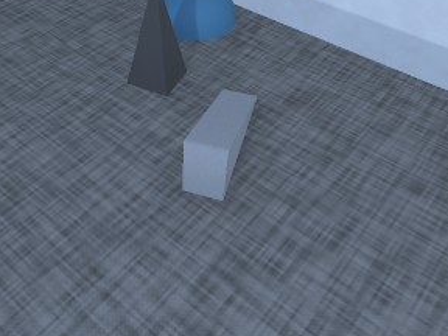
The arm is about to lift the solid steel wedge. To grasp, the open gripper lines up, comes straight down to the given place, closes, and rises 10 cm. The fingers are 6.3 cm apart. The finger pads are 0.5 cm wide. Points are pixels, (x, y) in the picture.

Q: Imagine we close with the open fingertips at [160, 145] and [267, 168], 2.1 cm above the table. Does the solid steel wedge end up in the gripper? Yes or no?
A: Yes
